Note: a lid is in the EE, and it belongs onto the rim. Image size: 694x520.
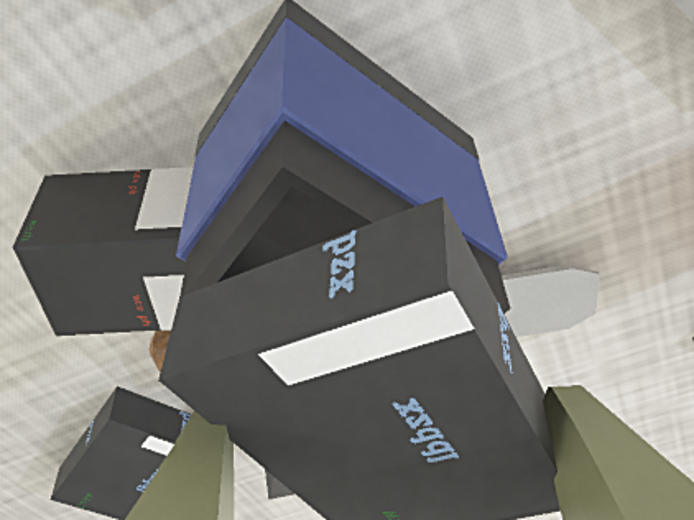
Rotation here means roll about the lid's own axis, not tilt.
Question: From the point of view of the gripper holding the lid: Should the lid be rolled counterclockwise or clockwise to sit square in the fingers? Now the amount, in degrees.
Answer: Clockwise, 29°
